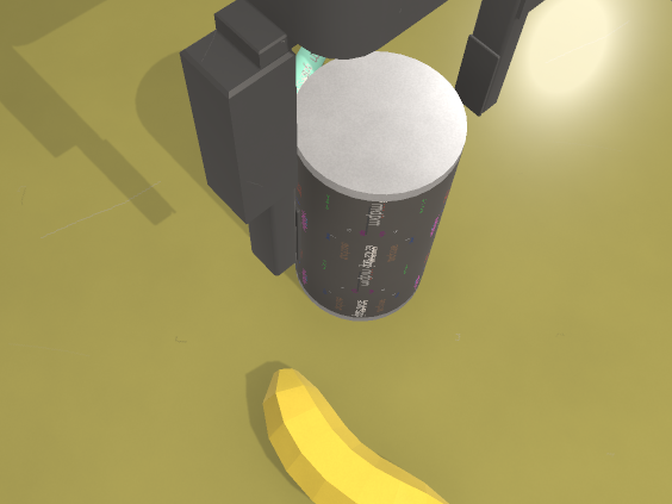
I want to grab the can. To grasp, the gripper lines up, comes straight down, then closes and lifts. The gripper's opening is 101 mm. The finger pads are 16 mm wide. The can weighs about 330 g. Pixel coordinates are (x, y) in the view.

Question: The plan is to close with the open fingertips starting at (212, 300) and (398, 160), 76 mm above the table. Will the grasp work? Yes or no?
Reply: No
